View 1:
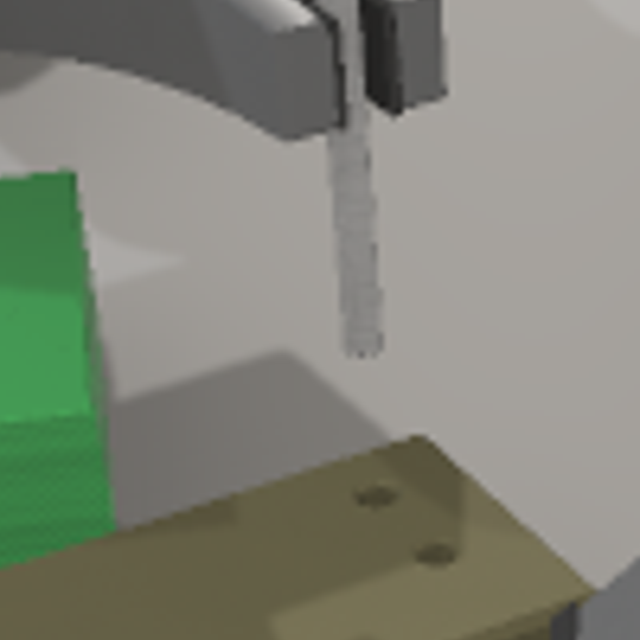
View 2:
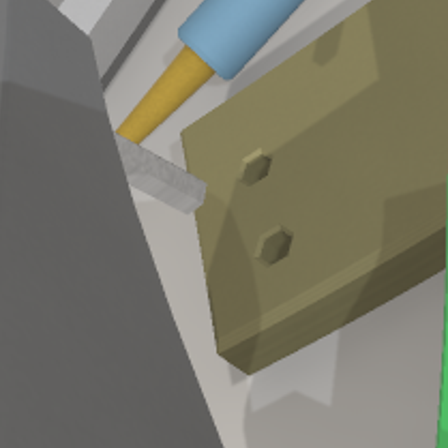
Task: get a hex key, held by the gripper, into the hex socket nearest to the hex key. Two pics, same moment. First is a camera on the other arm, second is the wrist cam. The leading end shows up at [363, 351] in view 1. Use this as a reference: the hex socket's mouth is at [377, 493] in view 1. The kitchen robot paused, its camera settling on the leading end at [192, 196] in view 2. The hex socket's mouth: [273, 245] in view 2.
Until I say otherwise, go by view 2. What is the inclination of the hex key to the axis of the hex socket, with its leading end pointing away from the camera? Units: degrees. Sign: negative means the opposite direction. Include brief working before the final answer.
Leading end at [192, 196]
10 mm back along its center line: [139, 167]
If it were straight, that would be at [143, 154]
The difference has a component of 4.6 px toward the camera
At about 4.84 px/mm, that's 4.6 / 4.84 = 1.0 mm
Its tail end leans asin(1.0 / 10) = 6° that way, so its leading end points away from the camera
So: 6

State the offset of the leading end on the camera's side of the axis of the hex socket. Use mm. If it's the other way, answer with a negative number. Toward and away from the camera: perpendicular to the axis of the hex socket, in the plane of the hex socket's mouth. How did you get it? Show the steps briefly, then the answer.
View 2: leading end at [192, 196], hex socket at [273, 245]
View 1: leading end at [363, 351], hex socket at [377, 493]
Let g be the gap along the axis, d the offset away from view 2's camera, and s the offset downward in view 2
s ≈ 1.8 mm
In view 2 it looks 11.8 mm out along the axis: 0.71 g + 0.7 d - 0.01 s = 11.8
In view 1 it looks 16.8 mm out along the axis: 0.85 g - 0.32 d + 0.41 s = 16.8
Solving: g = 18.3 mm, d = -1.7 mm
So: 1.7
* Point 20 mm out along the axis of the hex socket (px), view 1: [364, 346]
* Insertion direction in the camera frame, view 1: [0.04, 0.78, 0.63]
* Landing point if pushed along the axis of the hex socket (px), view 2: [271, 260]
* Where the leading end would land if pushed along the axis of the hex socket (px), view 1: [375, 483]

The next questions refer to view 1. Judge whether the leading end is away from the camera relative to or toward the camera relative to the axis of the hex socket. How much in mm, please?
Away, 2.4 mm
